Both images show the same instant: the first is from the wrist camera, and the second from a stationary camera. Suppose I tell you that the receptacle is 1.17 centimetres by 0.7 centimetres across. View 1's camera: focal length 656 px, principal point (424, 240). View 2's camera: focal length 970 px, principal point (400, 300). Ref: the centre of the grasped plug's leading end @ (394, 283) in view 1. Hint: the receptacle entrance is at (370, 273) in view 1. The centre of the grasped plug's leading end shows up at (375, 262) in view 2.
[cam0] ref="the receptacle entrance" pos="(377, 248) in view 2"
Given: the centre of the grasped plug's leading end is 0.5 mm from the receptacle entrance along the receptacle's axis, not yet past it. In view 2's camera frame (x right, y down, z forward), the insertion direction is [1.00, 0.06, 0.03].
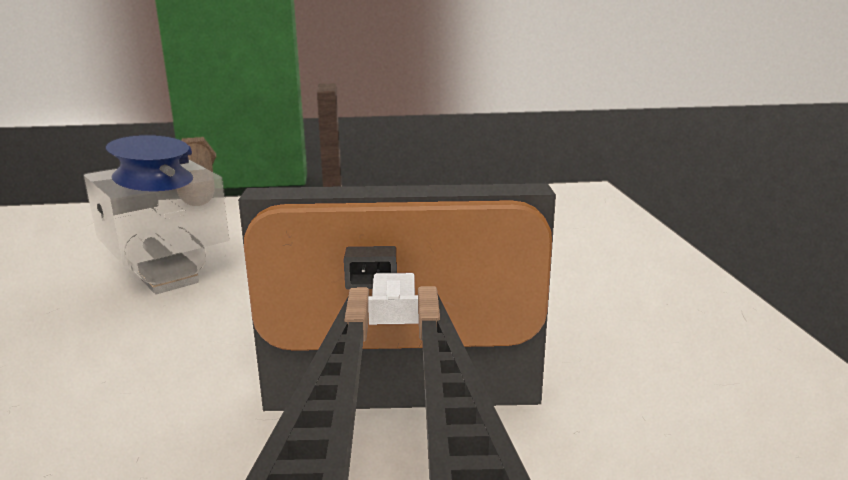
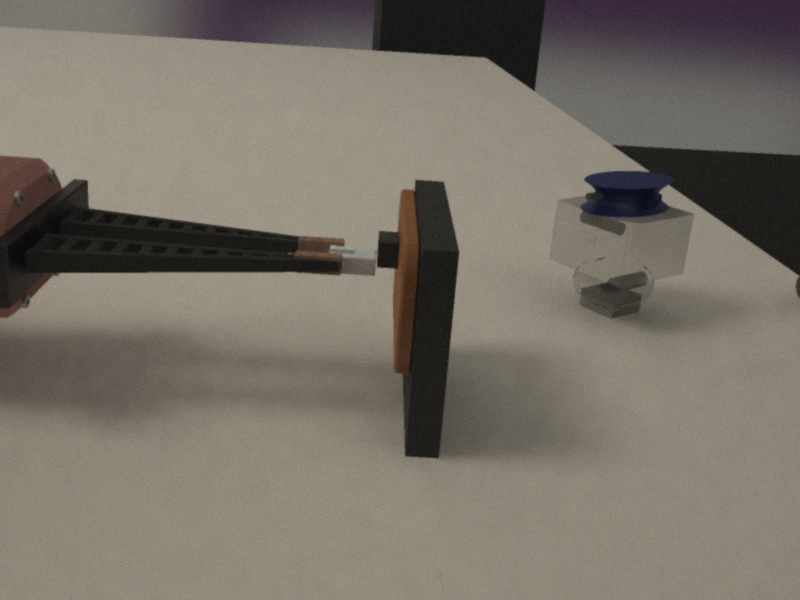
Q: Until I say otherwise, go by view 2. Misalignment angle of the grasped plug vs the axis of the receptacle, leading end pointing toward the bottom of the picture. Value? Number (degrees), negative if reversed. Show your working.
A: Leading end at (375, 262)
10 mm back along its center line: (348, 260)
If it were straight, that would be at (348, 260)
The difference has a component of 0.0 px toward the top of the picture
At about 2.73 px/mm, that's 0.0 / 2.73 = 0.0 mm
Its back end leans asin(0.0 / 10) = 0° that way
Final answer: 0

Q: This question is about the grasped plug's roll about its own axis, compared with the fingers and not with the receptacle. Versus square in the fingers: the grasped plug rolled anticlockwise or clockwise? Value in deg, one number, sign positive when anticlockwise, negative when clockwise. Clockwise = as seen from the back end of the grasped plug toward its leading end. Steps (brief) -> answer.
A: Across its leading end, its midline runs from (375, 271) to (376, 254)
Square in the fingers, that would run from (375, 271) to (376, 254)
So it's rolled about 0°
Final answer: 0

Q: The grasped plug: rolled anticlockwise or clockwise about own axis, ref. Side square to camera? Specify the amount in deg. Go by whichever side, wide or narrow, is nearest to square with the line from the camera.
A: Clockwise, 19 degrees

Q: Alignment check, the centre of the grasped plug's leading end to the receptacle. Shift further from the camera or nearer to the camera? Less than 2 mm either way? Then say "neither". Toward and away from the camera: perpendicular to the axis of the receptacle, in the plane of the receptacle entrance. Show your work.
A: View 2: leading end at (375, 262), receptacle at (377, 248)
View 1: leading end at (394, 283), receptacle at (370, 273)
Let g be the gap along the axis, d the offset away from view 2's camera, and s the offset downward in view 2
s ≈ 5.1 mm
In view 2 it looks 0.5 mm out along the axis: 1.0 g + 0.01 d = 0.5
In view 1 it looks 7.1 mm across the axis (right is positive): -0.9 d + 0.44 s = 7.1
Solving: g = 0.6 mm, d = -5.4 mm
Final answer: Further

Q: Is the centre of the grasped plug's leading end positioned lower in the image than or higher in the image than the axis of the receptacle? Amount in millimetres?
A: Lower, 5.1 mm

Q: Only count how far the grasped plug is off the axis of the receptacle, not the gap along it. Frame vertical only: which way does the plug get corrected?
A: Toward the top

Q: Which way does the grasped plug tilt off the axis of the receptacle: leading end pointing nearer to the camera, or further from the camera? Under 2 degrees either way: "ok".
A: ok
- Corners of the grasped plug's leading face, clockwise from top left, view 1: (373, 273), (414, 272), (414, 293), (374, 294)
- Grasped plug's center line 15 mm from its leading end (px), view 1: (393, 308)
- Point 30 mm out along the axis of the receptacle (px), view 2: (297, 243)
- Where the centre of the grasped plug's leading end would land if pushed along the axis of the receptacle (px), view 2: (377, 262)
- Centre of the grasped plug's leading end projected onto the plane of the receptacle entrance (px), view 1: (394, 282)
